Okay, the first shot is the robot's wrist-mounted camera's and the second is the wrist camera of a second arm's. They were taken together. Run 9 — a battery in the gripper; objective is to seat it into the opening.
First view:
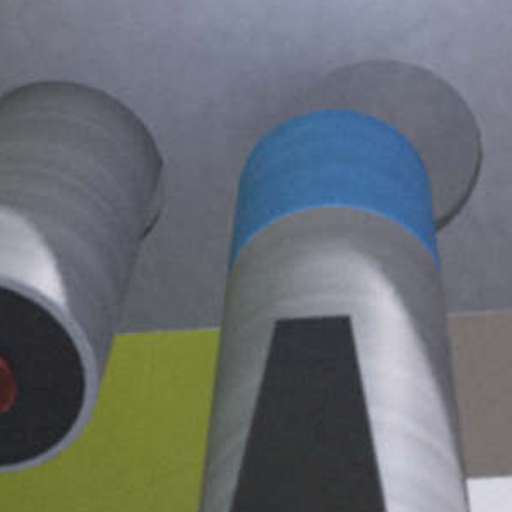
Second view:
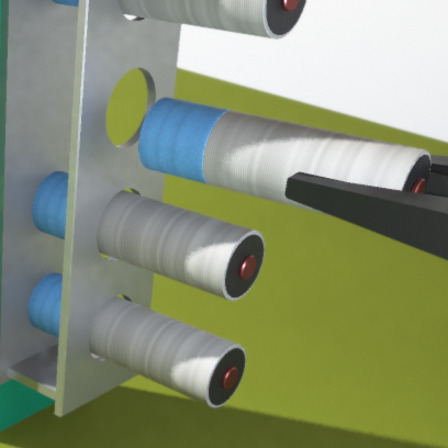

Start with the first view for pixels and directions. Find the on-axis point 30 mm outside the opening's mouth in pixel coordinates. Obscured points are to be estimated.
[393, 294]
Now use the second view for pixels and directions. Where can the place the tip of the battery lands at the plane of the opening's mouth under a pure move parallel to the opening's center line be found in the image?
[129, 126]
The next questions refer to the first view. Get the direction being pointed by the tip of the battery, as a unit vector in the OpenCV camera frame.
[0.00, -0.56, 0.83]
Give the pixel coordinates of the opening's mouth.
[379, 158]
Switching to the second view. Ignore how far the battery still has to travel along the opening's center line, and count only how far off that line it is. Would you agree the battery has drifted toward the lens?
No
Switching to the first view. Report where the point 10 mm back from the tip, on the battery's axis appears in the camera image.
[334, 249]
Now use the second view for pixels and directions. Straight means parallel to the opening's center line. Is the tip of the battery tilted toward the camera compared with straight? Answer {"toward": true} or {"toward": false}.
{"toward": true}
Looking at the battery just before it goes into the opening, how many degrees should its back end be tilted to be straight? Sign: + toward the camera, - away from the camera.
+5°
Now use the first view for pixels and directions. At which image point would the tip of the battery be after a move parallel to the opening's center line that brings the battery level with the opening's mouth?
[333, 161]
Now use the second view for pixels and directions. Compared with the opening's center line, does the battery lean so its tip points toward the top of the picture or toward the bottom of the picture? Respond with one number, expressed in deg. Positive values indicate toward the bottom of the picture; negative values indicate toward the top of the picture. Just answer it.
1
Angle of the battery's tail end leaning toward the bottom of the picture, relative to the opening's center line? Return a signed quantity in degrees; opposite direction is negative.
-1
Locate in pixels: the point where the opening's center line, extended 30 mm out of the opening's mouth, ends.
[230, 132]
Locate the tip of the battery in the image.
[157, 133]
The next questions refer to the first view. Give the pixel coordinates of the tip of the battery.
[334, 195]
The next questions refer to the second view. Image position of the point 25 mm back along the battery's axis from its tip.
[246, 153]
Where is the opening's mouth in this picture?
[131, 108]
